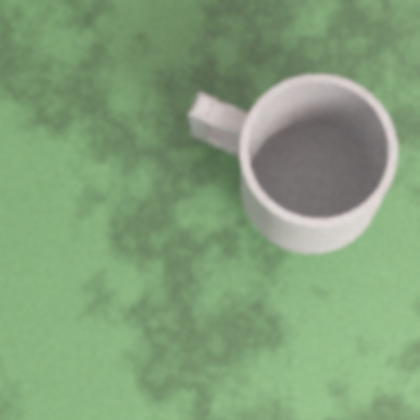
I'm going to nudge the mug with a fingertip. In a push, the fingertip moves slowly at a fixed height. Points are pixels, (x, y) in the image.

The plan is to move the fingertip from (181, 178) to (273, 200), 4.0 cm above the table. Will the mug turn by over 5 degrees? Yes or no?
Yes

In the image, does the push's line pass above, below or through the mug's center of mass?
Below it

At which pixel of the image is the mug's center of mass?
(302, 165)

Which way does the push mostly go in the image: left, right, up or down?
right
